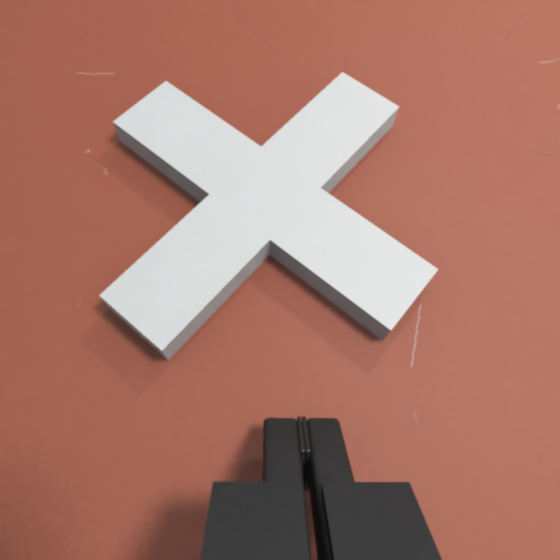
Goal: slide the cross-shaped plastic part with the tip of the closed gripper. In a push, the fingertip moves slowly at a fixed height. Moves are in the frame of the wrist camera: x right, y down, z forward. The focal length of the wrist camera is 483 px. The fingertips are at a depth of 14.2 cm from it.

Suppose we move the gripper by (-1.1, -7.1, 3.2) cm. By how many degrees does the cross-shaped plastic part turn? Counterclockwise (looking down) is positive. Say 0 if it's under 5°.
0

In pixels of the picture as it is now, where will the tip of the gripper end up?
(265, 210)

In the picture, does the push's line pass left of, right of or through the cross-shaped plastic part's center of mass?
Through it

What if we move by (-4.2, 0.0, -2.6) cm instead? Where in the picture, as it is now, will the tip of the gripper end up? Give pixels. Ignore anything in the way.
(133, 469)

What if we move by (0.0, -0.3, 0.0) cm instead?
(300, 423)
